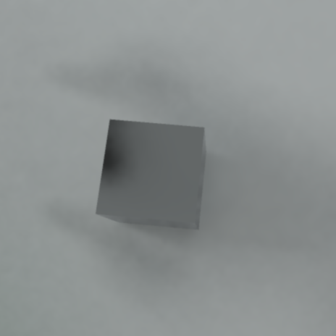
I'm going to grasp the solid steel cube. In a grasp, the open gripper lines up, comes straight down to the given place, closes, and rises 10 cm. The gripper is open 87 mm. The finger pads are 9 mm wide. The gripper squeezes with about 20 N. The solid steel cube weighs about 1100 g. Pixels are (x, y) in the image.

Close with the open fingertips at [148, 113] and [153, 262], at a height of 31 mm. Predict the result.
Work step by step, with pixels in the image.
Way in: clear.
The fingers overlap it by 21 mm from their tips.
Width at the pads: 52 mm
Once gripped, the pads press on it about 5° from head-on.
Weight: about 1100 g
Center of mass: [157, 178], 4 mm horizontally from the middle of where it's gripped
The pads can hold that.
Answer: It's held firmly, and lifts cleanly.
